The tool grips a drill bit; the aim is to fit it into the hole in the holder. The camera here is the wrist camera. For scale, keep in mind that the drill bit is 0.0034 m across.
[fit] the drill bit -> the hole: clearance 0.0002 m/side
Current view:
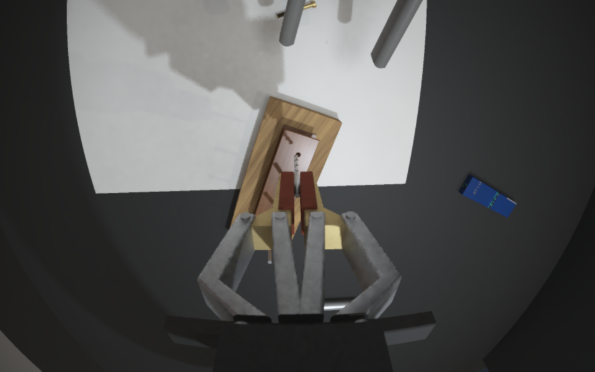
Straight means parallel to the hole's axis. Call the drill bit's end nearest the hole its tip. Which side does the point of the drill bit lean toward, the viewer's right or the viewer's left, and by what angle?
The viewer's right, 5°
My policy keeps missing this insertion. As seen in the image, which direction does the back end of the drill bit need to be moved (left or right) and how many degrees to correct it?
Right, 5 degrees
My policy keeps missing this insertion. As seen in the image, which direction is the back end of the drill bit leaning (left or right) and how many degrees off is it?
Left, 5 degrees
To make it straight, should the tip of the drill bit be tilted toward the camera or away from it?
The tip should be tilted 2° away from the camera.
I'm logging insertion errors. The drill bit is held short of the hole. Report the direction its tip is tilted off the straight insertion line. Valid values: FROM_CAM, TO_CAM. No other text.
TO_CAM
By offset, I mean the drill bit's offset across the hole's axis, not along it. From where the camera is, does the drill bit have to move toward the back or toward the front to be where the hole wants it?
back
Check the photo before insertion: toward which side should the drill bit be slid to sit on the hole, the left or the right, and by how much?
The right, 1.6 mm
